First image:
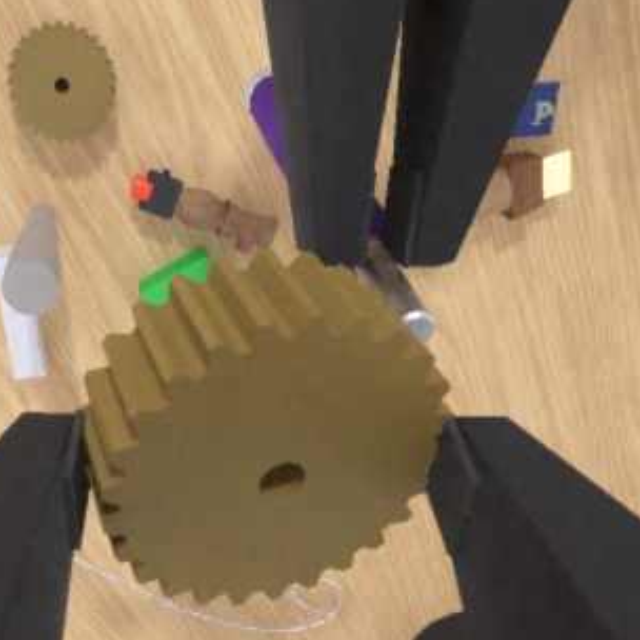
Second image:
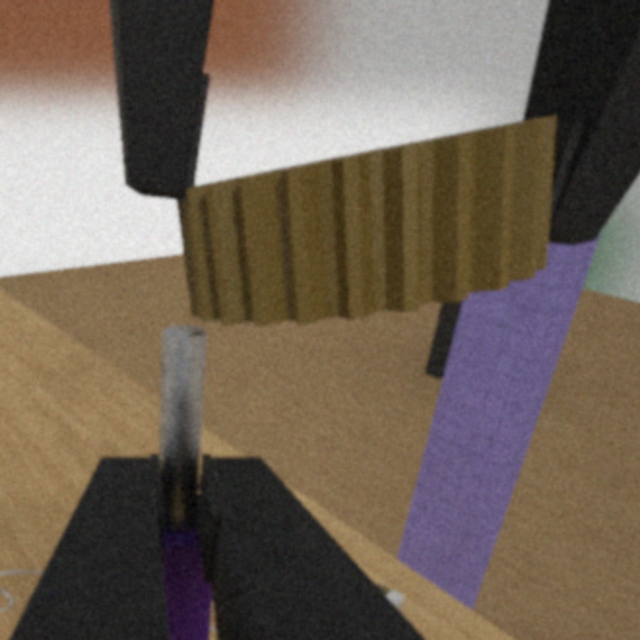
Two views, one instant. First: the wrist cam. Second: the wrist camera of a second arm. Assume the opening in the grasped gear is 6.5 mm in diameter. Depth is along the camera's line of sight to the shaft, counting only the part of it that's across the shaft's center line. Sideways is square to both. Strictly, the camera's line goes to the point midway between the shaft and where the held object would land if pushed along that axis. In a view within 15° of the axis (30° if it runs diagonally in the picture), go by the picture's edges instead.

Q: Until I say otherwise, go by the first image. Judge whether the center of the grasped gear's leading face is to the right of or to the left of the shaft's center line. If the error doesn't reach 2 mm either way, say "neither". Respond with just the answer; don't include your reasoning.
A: Left
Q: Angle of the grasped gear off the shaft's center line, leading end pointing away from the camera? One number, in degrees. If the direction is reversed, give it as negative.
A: -6
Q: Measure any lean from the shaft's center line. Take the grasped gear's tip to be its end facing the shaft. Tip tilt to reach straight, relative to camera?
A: 6° away from the camera.
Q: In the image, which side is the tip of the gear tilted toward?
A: Left
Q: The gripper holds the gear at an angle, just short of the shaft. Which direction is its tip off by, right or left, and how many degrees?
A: Left, 9 degrees
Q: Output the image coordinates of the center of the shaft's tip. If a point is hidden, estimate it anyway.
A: [415, 332]
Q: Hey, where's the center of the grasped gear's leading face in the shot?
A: [240, 405]
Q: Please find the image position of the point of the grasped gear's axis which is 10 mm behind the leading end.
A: [263, 447]
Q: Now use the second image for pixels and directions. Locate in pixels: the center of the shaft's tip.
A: [184, 328]
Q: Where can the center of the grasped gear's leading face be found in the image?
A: [355, 285]
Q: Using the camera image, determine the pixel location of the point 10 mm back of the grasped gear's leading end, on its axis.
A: [352, 212]
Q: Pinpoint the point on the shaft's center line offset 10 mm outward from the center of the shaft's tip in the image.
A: [187, 251]
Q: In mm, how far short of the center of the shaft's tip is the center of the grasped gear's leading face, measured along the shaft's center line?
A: 4.5 mm
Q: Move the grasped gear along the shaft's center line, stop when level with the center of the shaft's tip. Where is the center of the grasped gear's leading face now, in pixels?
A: [350, 317]
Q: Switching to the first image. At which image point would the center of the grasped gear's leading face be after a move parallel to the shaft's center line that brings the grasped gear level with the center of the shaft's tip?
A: [235, 388]
